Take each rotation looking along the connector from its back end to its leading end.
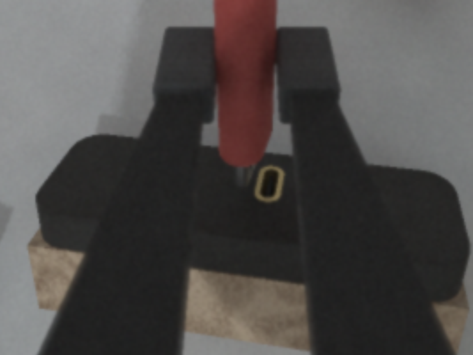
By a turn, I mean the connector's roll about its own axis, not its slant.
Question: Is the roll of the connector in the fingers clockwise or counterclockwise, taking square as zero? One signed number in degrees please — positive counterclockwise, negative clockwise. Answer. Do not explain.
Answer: -16
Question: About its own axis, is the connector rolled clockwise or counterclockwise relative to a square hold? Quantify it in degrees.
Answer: Clockwise, 16°
